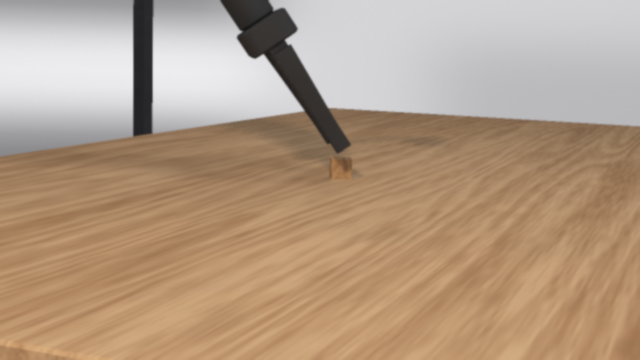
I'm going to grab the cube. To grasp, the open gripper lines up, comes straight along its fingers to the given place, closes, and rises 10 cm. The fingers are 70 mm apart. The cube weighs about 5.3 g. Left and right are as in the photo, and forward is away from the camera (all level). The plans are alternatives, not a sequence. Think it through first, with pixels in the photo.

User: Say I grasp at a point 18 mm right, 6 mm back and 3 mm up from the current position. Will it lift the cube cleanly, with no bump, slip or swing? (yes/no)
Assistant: Open fingertips: (351, 138) and (362, 146)
Their height above the table: 38 mm
Way in: clear.
Between the pads: nothing. They close 22 mm to the side of it.
Answer: no

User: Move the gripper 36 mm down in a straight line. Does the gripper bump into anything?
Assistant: Path of the gripper's tip: (338, 144) to (337, 179)
Height above the table: 35 mm to -1 mm
After 31 mm, a finger hits the table at (326, 173).
Answer: Yes.

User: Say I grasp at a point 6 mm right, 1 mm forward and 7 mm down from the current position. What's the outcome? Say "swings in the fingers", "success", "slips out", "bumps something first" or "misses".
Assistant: Open fingertips: (339, 147) and (348, 155)
Their height above the table: 27 mm
Way in: clear.
Between the pads: nothing. They close 3 mm short of it.
Answer: misses

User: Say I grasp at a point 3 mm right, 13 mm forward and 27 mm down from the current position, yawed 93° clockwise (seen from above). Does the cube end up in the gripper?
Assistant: Open fingertips: (307, 168) and (374, 169)
Their height above the table: 8 mm
Way in: clear.
The fingers overlap it by 10 mm from their tips.
Width at the pads: 20 mm
Once gripped, the pads press on it head-on.
Weight: about 5.3 g
Center of mass: (340, 168)
The pads can hold that.
Answer: Yes.

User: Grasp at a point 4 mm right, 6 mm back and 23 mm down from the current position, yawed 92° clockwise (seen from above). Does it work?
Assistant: Open fingertips: (307, 166) and (375, 167)
Their height above the table: 12 mm
Way in: clear.
The fingers overlap it by 16 mm from their tips.
Width at the pads: 20 mm
Once gripped, the pads press on it head-on.
Weight: about 5.3 g
Center of mass: (340, 168)
The pads can hold that.
Answer: Yes

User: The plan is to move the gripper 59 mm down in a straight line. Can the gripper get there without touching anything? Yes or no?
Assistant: Path of the gripper's tip: (338, 144) to (336, 201)
Height above the table: 35 mm to -24 mm
After 31 mm, a finger hits the table at (326, 173).
Answer: No

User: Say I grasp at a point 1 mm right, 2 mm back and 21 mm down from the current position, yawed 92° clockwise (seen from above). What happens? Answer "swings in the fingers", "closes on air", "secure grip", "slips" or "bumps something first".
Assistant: Open fingertips: (304, 164) and (372, 165)
Their height above the table: 14 mm
Way in: clear.
The fingers overlap it by 14 mm from their tips.
Width at the pads: 20 mm
Once gripped, the pads press on it head-on.
Weight: about 5.3 g
Center of mass: (340, 168)
The pads can hold that.
Answer: secure grip

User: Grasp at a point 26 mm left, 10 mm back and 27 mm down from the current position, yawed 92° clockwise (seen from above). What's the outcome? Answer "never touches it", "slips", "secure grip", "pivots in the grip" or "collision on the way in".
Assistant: Open fingertips: (277, 170) and (346, 171)
Their height above the table: 8 mm
Way in: a finger hits the cube at (350, 157).
Answer: collision on the way in
